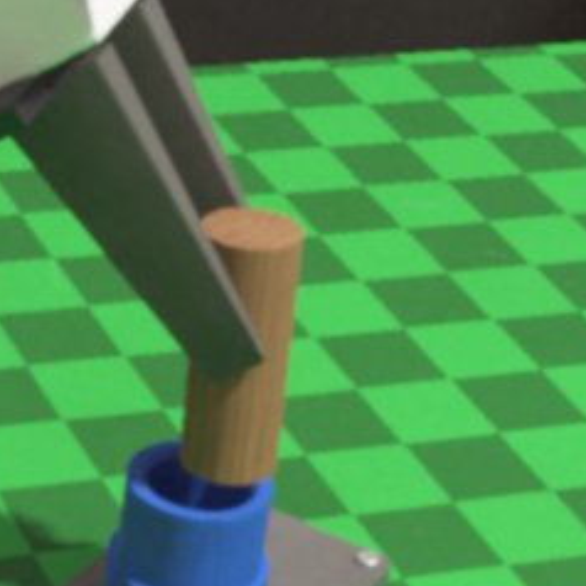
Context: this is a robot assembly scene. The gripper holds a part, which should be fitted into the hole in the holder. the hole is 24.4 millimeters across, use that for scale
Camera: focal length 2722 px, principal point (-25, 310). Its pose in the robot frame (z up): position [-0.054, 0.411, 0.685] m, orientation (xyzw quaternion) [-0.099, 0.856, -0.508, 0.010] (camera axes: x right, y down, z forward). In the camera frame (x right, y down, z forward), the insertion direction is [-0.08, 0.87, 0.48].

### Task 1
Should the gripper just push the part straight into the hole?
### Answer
Not yet. Swing the part's top 2° right and 3° toward the camera, pivoting on its tip. Shift the part 5.7 mm left and 1.9 mm away from the camera. Then push it straight in.

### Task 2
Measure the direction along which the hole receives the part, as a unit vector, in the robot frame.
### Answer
[0.00, 0.00, -1.00]

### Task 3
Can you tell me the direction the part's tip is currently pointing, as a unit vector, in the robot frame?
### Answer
[-0.04, 0.04, -1.00]

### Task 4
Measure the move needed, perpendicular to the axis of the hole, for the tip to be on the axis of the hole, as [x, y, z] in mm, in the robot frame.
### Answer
[5.8, -1.7, 0.0]

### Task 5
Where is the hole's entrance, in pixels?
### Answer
(199, 478)

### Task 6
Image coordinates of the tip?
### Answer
(228, 460)

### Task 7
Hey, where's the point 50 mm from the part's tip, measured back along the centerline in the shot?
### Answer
(249, 261)

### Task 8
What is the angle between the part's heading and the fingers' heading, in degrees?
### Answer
36°

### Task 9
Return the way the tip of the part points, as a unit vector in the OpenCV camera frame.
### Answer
[-0.05, 0.90, 0.44]

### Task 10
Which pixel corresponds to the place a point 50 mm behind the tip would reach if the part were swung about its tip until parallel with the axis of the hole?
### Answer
(257, 267)

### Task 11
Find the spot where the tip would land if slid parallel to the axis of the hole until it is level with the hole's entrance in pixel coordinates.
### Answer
(224, 487)
